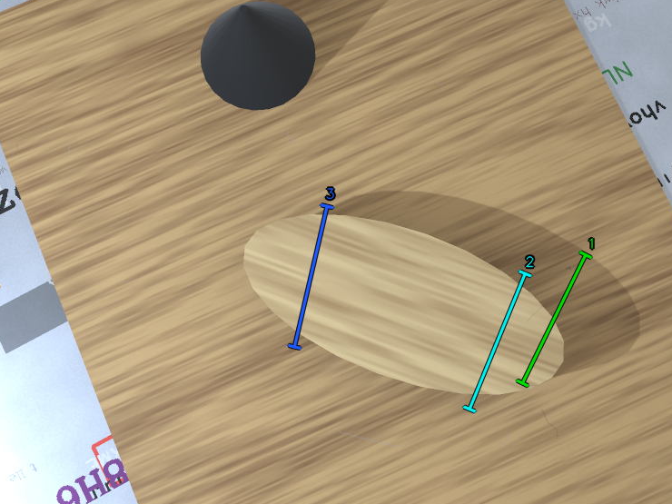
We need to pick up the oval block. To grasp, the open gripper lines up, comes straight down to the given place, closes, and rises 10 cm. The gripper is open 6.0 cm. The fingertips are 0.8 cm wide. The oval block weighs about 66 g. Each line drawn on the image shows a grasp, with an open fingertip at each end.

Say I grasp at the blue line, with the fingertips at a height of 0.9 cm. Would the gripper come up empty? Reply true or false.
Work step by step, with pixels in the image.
Open fingertips: [294, 346] and [327, 206]
Way in: clear.
The fingers overlap it by 0.8 cm from their tips.
Width at the pads: 5.0 cm
Once gripped, the pads press on it about 15° from head-on.
Weight: about 66 g
Center of mass: [400, 304], 3.9 cm horizontally from the middle of where it's gripped
The pads can hold that.
Answer: false
